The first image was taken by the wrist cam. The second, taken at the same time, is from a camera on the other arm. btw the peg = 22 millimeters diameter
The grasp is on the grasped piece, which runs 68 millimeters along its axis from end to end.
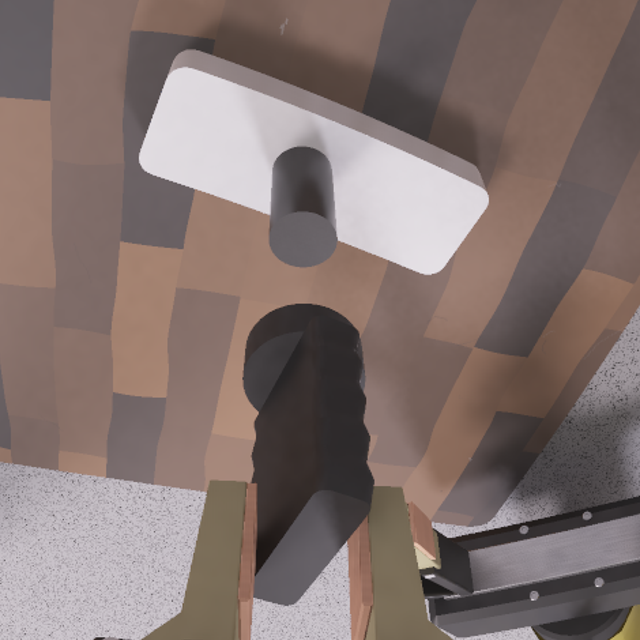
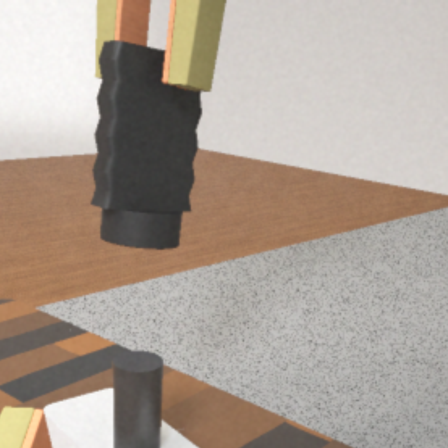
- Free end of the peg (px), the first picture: (303, 240)
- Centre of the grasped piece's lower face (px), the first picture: (303, 351)
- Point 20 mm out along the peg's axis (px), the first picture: (303, 278)
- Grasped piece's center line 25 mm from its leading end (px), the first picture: (304, 412)
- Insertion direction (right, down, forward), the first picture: [0.05, -0.77, 0.63]
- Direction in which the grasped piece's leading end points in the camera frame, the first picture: [0.06, -0.69, 0.72]
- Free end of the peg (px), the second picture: (138, 360)
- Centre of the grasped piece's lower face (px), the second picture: (139, 241)
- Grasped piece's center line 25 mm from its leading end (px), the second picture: (145, 176)
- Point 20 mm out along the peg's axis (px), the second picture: (138, 317)
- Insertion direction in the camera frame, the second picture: [-0.05, 0.89, 0.46]
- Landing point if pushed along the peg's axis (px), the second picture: (138, 360)
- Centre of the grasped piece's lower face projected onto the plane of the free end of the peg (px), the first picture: (303, 240)
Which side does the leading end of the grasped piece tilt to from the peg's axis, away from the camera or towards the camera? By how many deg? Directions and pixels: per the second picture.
5.8° towards
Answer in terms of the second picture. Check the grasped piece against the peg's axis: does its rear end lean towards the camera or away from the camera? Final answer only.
Away
